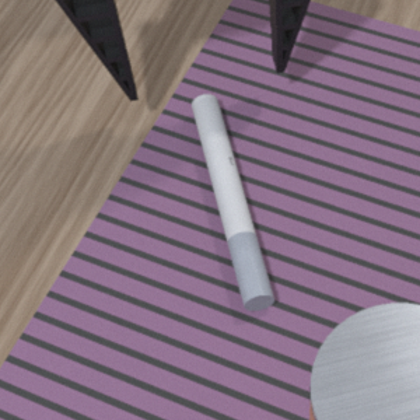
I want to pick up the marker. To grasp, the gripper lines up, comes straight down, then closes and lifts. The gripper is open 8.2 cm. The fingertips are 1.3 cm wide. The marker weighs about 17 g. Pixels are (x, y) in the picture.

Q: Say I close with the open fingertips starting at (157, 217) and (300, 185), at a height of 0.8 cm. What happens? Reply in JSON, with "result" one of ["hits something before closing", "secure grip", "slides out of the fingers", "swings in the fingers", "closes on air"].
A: {"result": "secure grip"}
